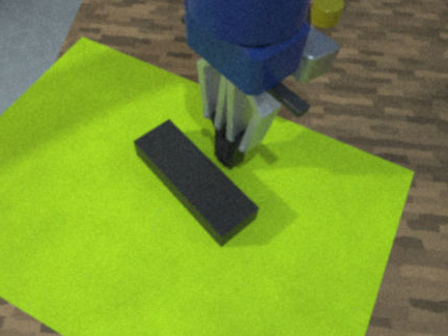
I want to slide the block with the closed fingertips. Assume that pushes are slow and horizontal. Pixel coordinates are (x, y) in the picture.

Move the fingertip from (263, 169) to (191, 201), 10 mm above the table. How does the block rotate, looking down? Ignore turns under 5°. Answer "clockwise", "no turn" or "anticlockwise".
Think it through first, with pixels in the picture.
In the picture, it goes mostly left.
The center of mass is at (193, 179).
The push's line passes below the center of mass.
Pushing left, below the center of mass, turns it clockwise.
Answer: clockwise
